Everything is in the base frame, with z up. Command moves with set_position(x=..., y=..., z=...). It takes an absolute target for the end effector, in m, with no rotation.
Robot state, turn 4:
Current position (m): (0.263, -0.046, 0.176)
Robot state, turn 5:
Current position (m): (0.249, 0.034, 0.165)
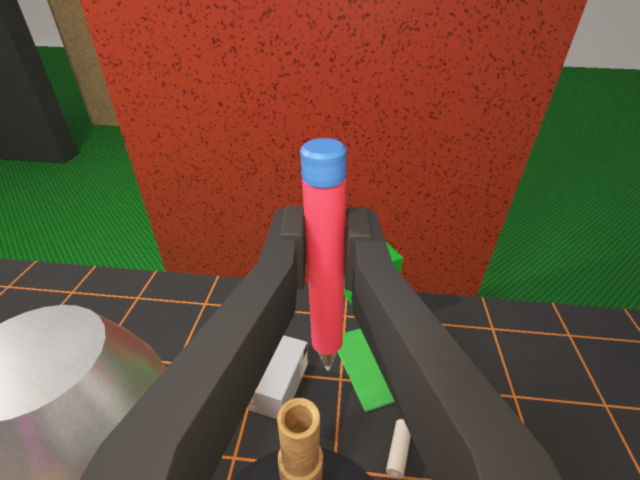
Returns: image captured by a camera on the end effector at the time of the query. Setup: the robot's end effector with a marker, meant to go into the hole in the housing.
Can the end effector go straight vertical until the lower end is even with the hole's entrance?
set_position(x=0.249, y=0.034, z=0.144)

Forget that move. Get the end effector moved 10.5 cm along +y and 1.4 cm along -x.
set_position(x=0.235, y=0.139, z=0.165)

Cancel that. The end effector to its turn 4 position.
set_position(x=0.263, y=-0.046, z=0.176)
